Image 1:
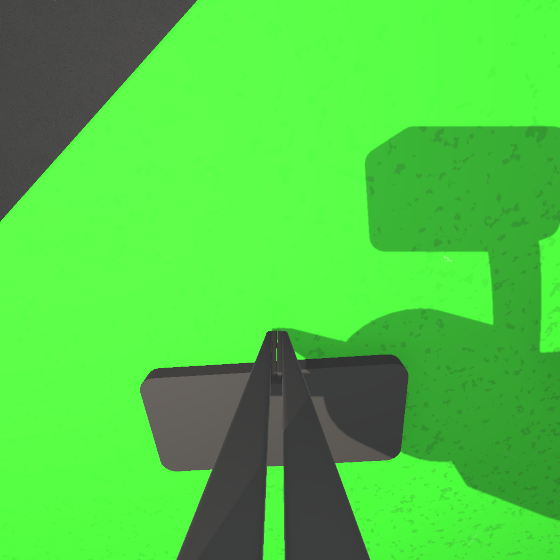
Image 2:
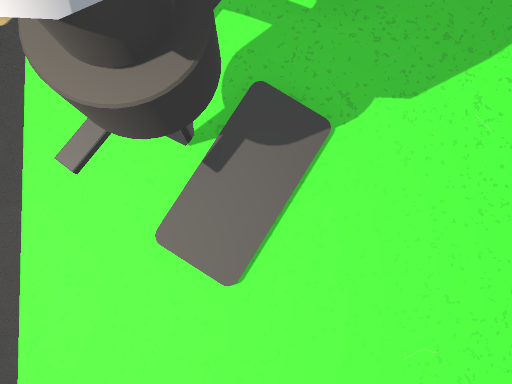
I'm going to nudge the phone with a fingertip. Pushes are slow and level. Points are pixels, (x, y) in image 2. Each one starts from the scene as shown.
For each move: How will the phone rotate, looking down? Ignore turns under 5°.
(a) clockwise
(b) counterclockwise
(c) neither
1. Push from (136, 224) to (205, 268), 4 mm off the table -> b
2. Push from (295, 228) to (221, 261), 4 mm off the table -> a
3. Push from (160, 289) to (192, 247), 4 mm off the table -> c
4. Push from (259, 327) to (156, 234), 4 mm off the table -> a
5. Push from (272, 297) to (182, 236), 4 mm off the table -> a
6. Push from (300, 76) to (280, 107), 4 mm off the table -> c
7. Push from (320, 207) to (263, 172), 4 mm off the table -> b
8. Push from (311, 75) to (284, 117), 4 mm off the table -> c
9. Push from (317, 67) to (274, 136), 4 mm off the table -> c
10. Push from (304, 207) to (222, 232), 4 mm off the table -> a
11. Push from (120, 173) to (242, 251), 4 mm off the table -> b
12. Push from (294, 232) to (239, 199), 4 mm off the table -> a
